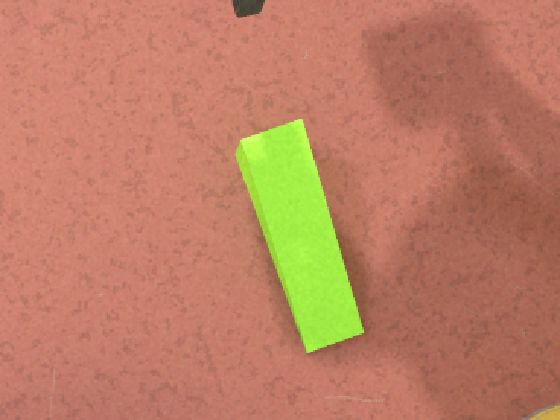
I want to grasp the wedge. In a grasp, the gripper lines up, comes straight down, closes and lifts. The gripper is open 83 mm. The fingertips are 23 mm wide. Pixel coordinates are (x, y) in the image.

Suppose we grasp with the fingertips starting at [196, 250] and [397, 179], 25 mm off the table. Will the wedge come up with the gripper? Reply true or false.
false
